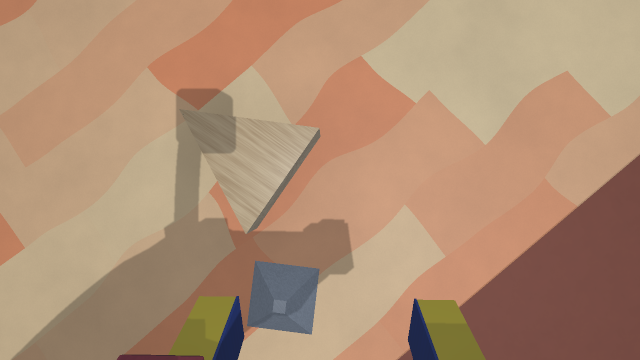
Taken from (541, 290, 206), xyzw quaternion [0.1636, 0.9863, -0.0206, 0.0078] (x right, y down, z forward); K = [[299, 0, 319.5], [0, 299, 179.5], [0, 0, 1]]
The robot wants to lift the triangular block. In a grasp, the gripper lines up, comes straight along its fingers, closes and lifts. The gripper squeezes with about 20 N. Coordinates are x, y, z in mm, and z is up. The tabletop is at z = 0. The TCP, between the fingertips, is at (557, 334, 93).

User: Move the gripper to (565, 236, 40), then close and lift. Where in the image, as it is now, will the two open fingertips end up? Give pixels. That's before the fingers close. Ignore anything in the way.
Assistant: (200, 115) and (311, 115)

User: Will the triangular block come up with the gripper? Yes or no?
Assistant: No
